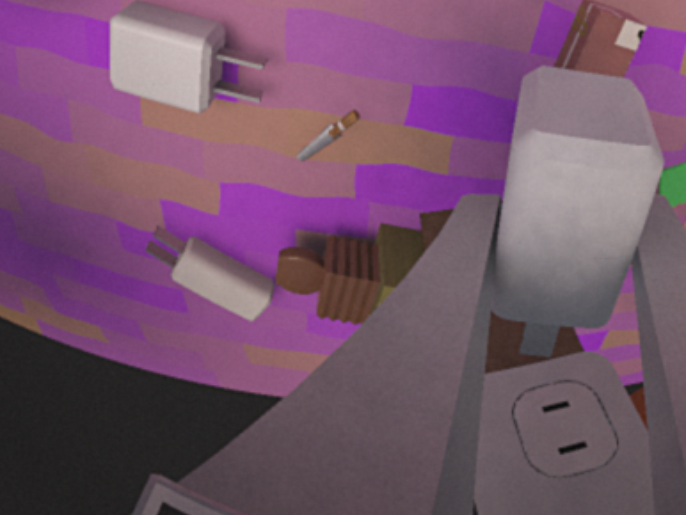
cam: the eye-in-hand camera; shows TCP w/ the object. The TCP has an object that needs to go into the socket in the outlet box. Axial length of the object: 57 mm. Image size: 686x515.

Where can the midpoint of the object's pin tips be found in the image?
[536, 330]

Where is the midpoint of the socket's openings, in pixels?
[564, 427]

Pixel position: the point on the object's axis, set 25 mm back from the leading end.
[555, 252]

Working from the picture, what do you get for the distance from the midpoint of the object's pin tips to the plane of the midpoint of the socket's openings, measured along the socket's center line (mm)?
29.8

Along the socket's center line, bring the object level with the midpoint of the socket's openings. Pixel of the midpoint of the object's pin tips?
[539, 392]

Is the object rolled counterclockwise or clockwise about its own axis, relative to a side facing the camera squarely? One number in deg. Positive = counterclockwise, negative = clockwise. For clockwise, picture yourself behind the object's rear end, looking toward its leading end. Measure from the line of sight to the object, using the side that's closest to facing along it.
8

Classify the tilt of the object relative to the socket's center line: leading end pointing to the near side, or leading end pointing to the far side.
Near side

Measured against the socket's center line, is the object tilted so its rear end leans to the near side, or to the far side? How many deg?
2° to the far side

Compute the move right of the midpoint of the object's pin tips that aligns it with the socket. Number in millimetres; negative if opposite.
5.8

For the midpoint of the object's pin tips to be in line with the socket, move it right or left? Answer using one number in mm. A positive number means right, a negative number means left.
5.8

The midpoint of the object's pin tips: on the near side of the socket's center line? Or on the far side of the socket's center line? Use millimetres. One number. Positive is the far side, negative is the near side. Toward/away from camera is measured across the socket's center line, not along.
10.7

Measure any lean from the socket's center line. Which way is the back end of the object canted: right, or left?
It's canted right.

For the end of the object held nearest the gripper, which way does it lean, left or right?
right

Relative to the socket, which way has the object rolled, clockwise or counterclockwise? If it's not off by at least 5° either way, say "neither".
Clockwise
